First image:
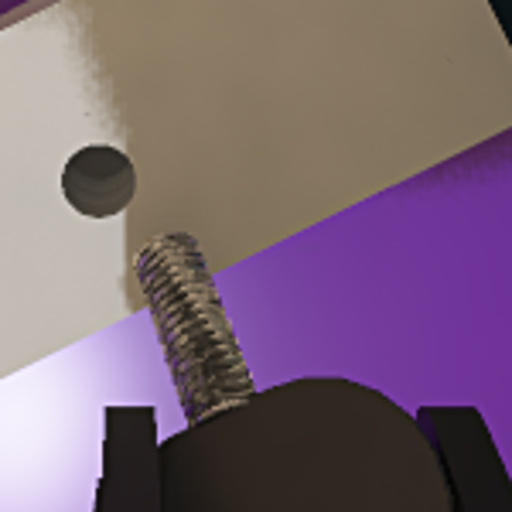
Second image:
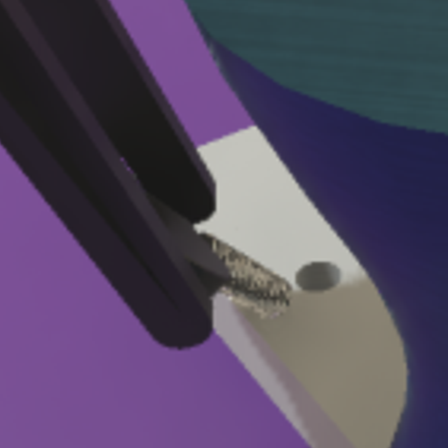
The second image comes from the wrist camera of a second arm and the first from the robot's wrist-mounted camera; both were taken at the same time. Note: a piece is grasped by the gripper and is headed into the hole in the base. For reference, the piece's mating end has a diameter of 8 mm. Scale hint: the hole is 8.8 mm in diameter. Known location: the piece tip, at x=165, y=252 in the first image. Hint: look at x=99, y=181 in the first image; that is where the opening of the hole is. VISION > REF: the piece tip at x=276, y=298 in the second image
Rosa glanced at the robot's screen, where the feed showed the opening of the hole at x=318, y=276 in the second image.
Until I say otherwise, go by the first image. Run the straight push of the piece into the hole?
No. Tilt the piece's rear end 12° to the left and 32° nearer to the camera, pivoting on its leading end. Shift the piece 7.2 mm to the left and 8.1 mm nearer to the camera. Then slide it straight in.
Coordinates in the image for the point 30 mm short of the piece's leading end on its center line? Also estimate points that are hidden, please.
x=259, y=508
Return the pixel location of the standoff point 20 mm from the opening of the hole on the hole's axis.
x=97, y=243
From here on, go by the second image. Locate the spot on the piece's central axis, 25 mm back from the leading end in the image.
x=183, y=244
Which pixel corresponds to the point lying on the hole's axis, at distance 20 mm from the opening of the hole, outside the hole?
x=305, y=195
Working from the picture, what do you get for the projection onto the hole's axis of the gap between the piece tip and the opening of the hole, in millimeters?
2.6 mm
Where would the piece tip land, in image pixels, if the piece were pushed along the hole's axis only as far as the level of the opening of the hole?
x=277, y=308
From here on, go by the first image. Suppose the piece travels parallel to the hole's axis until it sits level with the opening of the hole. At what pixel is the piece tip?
x=164, y=244
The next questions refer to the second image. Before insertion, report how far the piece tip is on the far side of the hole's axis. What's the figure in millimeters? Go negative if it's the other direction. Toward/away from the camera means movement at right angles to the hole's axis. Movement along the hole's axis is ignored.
-7.0
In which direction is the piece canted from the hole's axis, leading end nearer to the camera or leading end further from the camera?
further
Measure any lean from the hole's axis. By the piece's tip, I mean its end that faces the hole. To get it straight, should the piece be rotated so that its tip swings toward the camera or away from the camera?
Toward the camera
